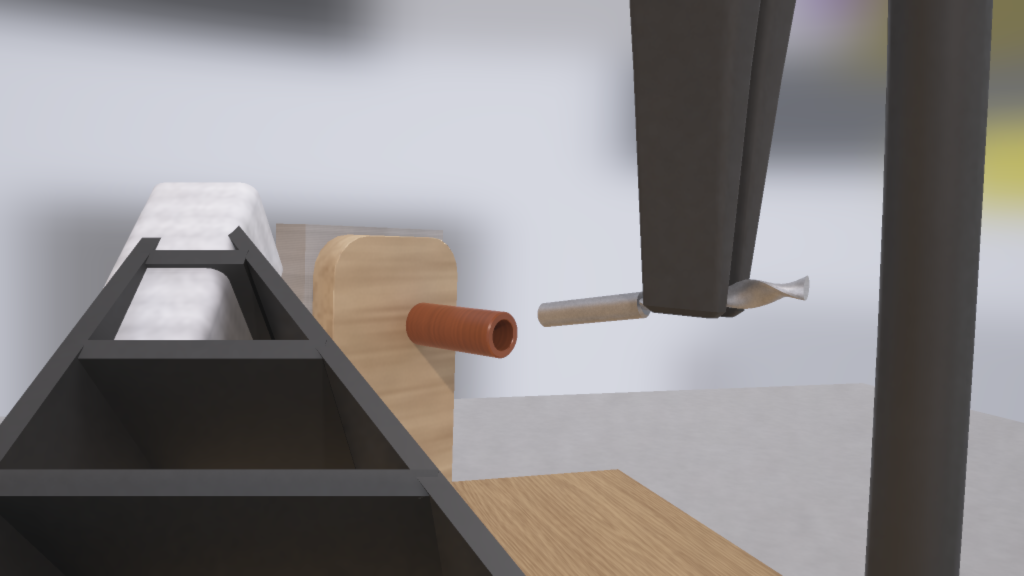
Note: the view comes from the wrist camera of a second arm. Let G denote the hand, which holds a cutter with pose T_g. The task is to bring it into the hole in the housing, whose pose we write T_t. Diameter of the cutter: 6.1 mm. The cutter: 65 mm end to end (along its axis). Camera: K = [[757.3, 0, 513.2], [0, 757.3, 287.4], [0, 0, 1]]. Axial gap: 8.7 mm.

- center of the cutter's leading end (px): (543,315)
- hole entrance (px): (503,335)
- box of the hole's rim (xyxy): [493, 319, 513, 350]
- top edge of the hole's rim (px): (505,319)
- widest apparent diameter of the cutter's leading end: 19 px
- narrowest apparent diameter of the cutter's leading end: 12 px
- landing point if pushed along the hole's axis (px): (516,312)
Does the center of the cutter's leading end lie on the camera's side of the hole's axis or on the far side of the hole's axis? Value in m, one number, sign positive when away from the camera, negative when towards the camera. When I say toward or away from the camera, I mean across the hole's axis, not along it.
+0.0040
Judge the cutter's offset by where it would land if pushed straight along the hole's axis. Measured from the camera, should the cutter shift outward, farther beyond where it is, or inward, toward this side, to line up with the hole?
Inward
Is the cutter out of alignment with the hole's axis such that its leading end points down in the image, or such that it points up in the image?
down
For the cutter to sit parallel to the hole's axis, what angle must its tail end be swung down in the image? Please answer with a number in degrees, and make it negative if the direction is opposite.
+9.8
